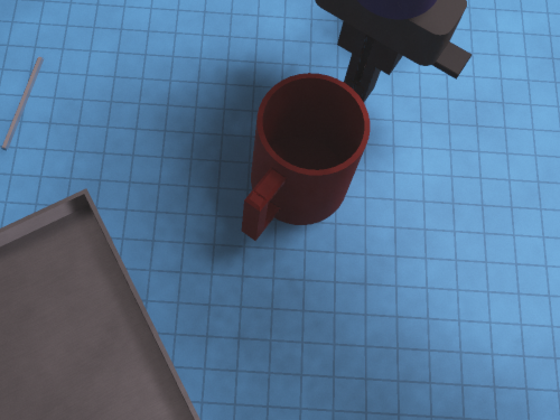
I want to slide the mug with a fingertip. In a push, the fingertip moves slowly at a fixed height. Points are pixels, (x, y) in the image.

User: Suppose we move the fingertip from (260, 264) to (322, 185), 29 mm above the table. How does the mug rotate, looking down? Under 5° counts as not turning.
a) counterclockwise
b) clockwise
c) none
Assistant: a
